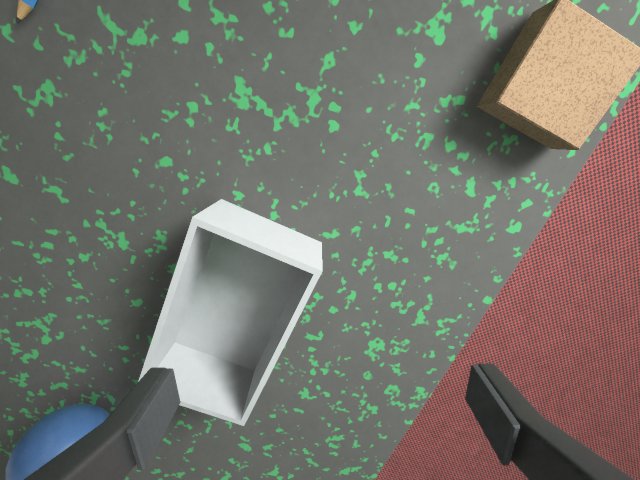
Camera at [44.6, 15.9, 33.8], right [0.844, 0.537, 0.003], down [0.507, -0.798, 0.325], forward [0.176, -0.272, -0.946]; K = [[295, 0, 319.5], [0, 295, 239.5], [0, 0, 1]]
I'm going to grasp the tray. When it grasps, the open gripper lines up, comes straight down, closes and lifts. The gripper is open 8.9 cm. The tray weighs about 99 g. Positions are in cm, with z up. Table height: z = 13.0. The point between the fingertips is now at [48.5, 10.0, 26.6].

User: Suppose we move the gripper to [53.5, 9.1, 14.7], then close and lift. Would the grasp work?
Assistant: No.

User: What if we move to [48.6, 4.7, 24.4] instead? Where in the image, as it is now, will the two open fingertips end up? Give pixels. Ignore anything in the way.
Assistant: [152, 426] and [361, 424]

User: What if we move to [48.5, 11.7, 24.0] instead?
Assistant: [228, 298] and [465, 295]
